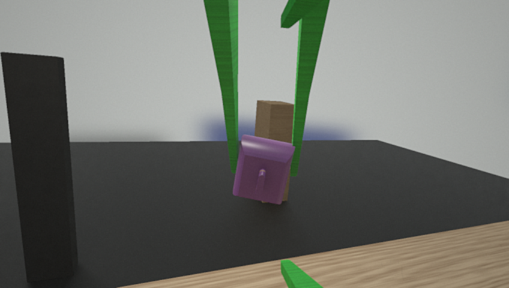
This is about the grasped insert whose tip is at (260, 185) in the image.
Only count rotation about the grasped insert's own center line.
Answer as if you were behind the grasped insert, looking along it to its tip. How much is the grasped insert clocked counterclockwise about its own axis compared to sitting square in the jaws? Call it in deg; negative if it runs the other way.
9
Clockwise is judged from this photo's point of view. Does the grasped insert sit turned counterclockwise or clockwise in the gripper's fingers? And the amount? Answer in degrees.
Clockwise, 9°
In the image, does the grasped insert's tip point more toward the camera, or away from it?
Toward
